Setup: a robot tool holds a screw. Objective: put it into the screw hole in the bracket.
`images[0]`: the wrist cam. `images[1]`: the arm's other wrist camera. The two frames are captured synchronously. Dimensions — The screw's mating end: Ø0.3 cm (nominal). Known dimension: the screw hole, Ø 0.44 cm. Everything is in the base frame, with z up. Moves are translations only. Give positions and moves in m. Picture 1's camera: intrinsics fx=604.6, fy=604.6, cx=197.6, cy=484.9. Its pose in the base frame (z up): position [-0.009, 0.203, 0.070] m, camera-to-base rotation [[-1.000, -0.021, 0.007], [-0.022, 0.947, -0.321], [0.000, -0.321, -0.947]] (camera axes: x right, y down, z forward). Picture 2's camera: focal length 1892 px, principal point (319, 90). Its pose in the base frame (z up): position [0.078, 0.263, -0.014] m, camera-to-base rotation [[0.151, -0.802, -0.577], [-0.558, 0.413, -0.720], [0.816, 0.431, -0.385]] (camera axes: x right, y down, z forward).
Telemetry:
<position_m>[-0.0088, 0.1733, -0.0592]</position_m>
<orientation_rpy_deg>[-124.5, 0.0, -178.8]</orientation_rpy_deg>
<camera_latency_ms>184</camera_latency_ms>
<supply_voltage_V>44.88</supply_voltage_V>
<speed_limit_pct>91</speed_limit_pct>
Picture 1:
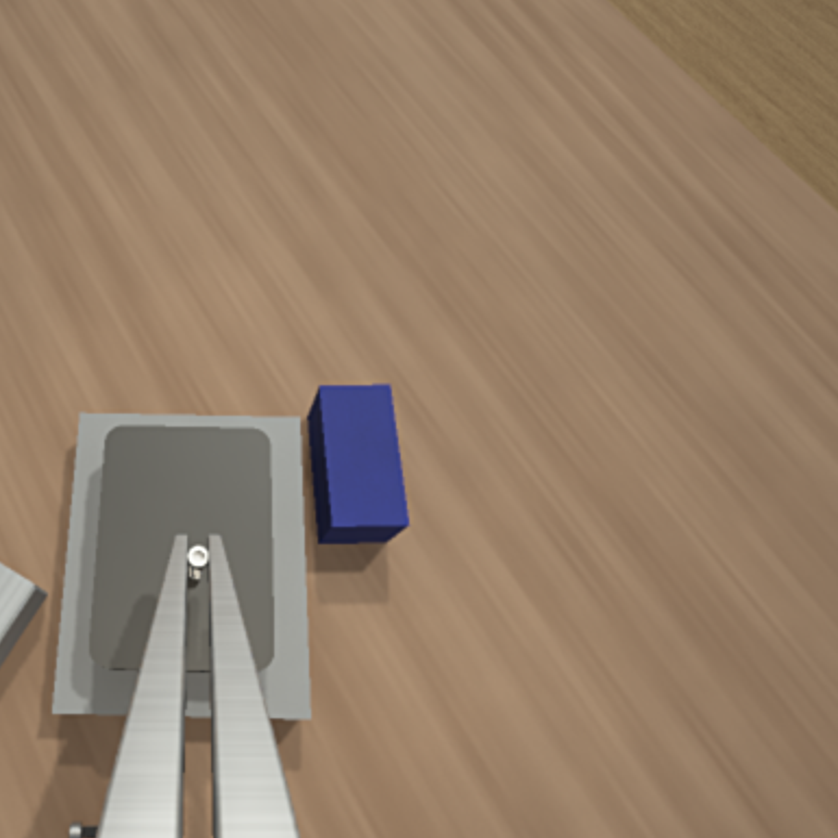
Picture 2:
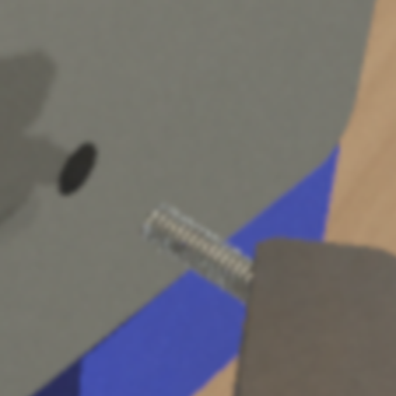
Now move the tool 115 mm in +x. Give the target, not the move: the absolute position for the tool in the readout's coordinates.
[0.1062, 0.1733, -0.0592]
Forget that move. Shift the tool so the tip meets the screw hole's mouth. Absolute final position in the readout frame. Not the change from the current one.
[-0.0075, 0.1739, -0.0658]
